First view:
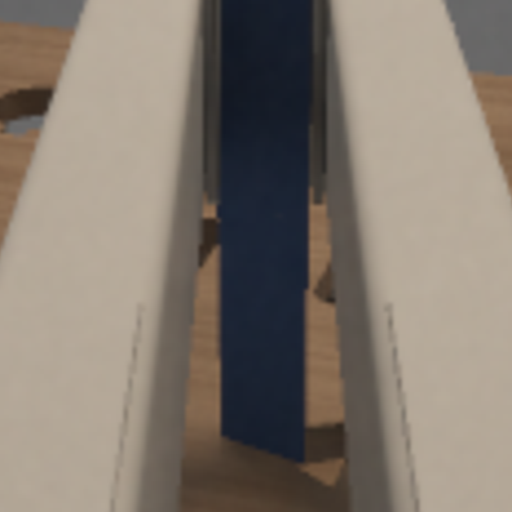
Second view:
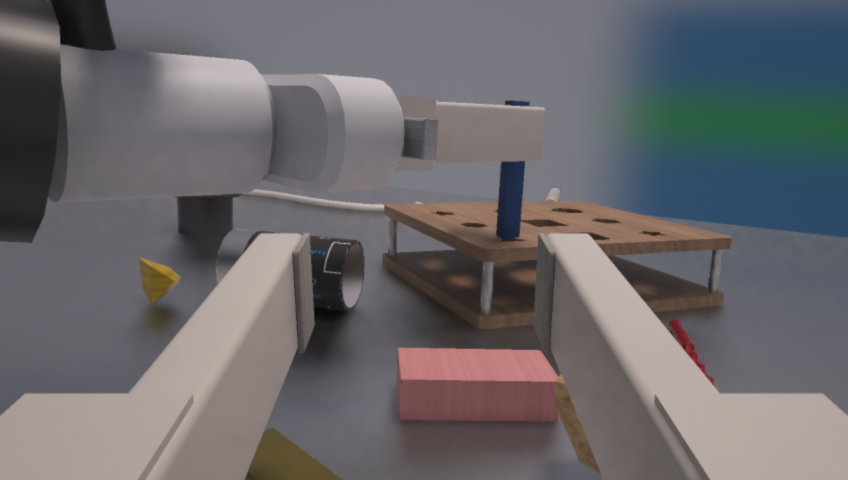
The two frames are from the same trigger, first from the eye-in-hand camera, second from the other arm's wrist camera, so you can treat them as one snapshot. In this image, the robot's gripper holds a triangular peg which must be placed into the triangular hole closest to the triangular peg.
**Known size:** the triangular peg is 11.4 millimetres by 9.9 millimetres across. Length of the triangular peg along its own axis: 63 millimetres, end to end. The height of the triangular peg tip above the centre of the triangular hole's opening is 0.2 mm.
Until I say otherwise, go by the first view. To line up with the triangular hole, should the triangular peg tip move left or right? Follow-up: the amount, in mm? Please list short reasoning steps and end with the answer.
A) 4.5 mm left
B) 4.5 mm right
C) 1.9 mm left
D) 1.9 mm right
Leading end at (276, 436), triangular hole at (314, 445)
Gap along the axis ≈ 0.2 mm
Pushed straight in, it lands at (276, 437)
Its miss has a component of 38.2 px left
Scale that way ≈ 8.44 px/mm
Offset = 38.2 / 8.44 = 4.5 mm
So: B

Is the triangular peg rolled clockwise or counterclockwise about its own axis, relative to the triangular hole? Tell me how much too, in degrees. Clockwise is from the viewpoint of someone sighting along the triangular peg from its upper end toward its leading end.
17° counterclockwise

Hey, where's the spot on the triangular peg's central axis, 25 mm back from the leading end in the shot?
(277, 253)

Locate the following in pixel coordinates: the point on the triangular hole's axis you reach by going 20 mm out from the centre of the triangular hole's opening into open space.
(317, 300)

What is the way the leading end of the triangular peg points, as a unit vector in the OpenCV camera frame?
[0.00, 0.96, 0.30]

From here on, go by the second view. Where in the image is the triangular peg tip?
(506, 236)

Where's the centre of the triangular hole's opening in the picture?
(510, 239)

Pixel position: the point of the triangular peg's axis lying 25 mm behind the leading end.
(509, 183)

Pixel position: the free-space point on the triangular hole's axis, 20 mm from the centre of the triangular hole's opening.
(514, 196)

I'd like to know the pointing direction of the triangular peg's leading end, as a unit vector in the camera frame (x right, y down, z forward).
[-0.05, 0.98, 0.20]

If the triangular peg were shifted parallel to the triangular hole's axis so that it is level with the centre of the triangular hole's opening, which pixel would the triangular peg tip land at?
(506, 237)
